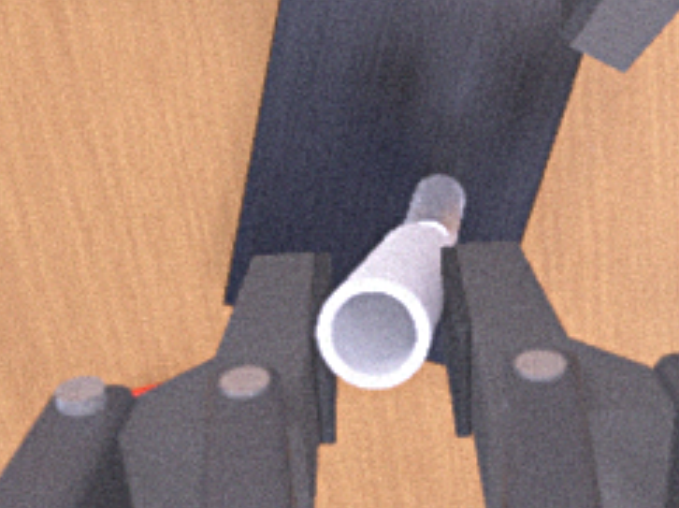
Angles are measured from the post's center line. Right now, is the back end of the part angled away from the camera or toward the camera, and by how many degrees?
Toward the camera, 12 degrees

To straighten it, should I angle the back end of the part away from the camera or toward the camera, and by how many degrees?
Away from the camera, 12 degrees

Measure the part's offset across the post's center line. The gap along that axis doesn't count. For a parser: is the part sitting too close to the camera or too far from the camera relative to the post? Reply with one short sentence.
It is too close to the camera.

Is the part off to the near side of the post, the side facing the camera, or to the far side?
near
